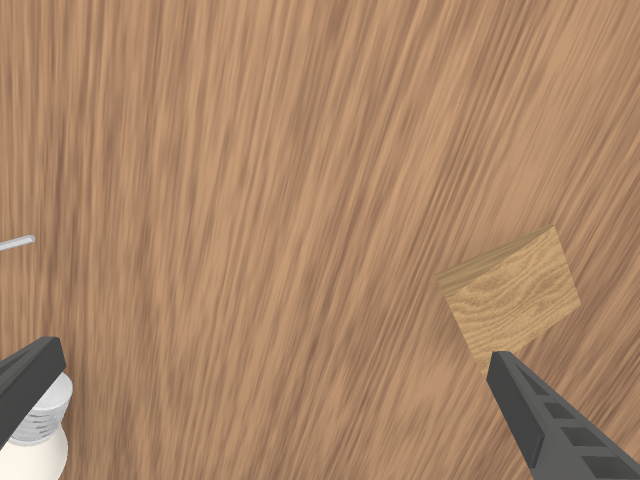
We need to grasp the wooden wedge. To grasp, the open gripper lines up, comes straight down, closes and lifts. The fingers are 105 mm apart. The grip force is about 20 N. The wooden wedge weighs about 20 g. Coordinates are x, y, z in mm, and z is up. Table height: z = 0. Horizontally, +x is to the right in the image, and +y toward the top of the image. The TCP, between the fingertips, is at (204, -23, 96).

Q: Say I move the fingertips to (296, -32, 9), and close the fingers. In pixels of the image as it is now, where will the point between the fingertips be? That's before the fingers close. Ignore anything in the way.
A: (510, 247)

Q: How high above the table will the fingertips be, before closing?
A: 9 mm

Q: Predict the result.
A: It slips out of the fingers as they lift.

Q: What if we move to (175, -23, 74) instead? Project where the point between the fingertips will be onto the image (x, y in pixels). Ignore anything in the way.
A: (185, 310)

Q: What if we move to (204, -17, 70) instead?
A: (284, 284)
